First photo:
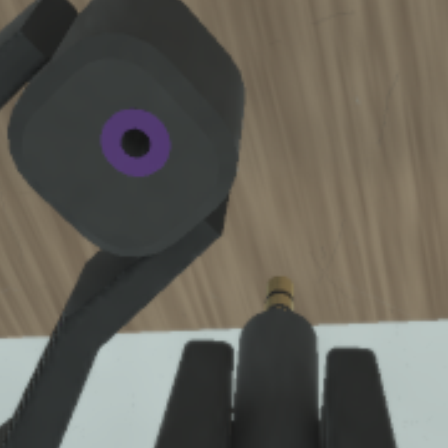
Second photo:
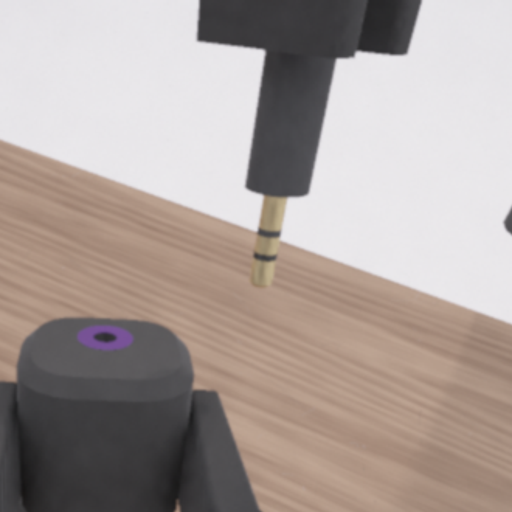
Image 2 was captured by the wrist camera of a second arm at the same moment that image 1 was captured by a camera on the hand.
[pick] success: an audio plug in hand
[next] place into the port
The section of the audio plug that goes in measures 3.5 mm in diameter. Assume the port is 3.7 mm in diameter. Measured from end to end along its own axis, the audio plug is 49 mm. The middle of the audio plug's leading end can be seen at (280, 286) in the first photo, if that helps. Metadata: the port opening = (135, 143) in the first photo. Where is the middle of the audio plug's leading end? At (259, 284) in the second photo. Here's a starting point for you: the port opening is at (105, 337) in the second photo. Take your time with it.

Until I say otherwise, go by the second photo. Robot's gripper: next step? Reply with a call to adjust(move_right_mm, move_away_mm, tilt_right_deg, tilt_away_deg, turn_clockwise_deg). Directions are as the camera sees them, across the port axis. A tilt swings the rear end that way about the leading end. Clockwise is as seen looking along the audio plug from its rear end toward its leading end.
adjust(-22.8, -6.6, 0, 0, 0)
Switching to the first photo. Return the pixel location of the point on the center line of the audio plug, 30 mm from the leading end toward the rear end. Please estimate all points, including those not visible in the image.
(275, 422)
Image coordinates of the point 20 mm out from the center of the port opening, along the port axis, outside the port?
(113, 211)
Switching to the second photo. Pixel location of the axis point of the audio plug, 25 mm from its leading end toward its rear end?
(292, 102)
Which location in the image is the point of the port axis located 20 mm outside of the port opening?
(111, 204)
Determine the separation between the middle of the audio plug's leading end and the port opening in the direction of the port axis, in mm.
8.3 mm
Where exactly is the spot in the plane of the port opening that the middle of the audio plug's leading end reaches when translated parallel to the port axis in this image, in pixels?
(250, 334)
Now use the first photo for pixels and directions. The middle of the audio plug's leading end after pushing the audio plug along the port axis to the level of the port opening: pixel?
(281, 256)
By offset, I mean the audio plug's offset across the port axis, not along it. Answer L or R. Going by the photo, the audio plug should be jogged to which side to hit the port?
L
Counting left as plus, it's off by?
-20.6 mm
